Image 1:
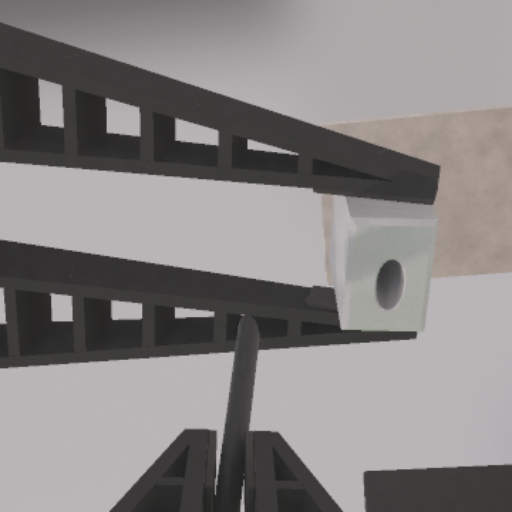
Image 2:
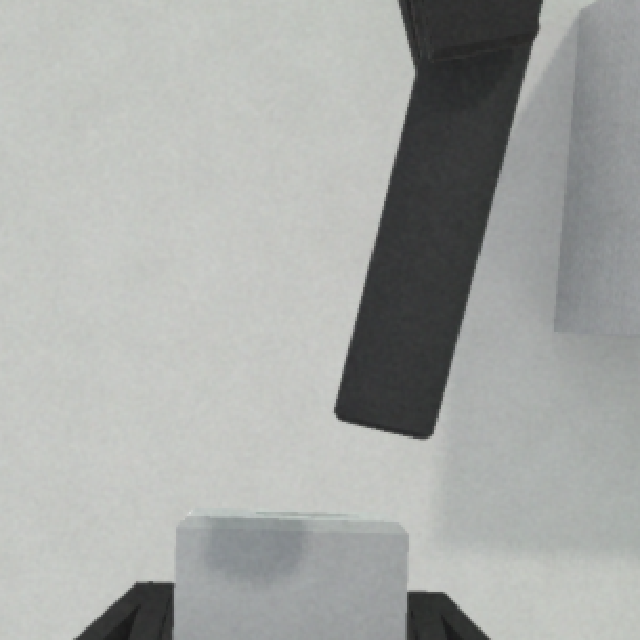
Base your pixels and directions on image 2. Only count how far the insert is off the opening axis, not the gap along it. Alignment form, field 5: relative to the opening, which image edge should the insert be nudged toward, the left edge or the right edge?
Left edge
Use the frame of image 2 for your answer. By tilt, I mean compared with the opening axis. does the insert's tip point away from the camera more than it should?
yes
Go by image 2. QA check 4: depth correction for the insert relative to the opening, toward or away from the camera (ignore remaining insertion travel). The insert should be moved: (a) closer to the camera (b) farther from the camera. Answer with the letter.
b
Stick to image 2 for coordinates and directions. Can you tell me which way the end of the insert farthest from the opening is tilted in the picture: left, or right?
Right
